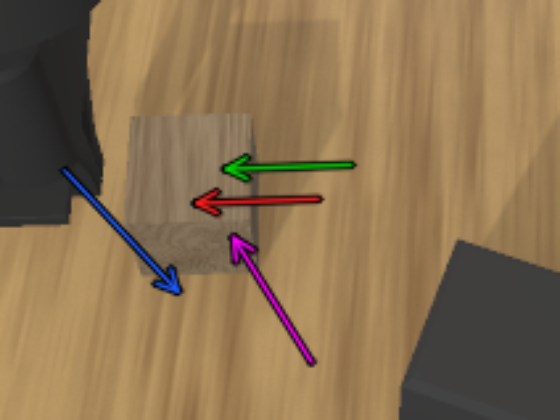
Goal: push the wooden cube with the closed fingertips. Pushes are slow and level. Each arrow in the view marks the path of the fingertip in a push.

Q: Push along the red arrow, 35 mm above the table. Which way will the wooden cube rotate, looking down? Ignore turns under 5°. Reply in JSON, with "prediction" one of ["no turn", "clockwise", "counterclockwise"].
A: {"prediction": "clockwise"}
